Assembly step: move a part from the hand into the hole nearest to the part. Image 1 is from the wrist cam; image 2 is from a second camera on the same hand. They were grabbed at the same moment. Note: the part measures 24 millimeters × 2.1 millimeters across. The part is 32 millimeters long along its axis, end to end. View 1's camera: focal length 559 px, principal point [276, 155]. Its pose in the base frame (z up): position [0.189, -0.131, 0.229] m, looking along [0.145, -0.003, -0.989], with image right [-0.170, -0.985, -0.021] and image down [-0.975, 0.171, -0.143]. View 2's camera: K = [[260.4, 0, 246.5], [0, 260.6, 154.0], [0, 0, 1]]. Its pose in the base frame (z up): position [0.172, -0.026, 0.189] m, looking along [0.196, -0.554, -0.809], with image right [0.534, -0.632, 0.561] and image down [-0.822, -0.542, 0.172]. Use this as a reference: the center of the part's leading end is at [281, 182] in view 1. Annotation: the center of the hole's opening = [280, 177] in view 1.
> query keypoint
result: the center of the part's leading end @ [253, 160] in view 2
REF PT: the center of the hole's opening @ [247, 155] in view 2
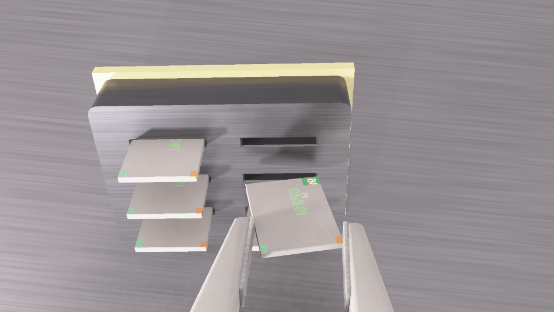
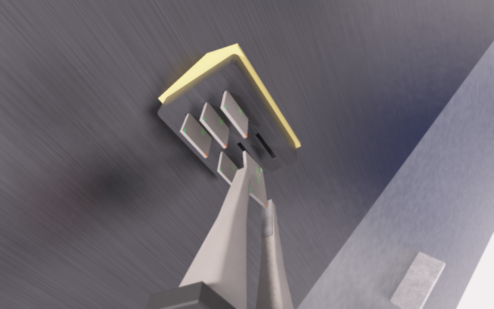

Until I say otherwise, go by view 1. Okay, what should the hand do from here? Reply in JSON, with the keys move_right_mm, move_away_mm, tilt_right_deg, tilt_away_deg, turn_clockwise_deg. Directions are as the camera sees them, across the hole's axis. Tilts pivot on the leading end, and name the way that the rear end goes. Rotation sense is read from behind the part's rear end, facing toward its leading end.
{"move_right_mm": -0.5, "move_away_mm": 4.1, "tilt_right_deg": -11, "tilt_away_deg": 1, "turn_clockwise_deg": -2}
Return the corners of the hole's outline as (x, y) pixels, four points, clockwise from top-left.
[244, 174], [316, 173], [315, 180], [244, 181]
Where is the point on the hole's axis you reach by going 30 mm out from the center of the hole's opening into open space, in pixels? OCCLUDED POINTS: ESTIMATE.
[279, 239]
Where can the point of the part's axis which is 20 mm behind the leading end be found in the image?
[294, 222]
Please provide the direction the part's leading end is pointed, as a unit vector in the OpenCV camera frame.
[-0.18, -0.57, 0.80]
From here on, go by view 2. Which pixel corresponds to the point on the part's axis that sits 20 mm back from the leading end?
[255, 184]
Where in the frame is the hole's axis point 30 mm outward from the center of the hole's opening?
[246, 185]
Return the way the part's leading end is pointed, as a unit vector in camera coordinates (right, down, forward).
[-0.07, -0.74, 0.67]
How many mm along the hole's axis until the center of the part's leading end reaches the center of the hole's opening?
8 mm
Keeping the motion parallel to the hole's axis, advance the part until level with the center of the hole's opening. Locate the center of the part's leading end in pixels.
[253, 153]
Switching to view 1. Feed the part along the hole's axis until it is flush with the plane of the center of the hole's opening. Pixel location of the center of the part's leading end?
[281, 168]
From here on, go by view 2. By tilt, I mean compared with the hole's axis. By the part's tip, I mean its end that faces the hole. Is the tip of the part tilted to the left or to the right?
The tip is tilted to the left.
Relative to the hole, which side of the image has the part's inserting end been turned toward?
Left
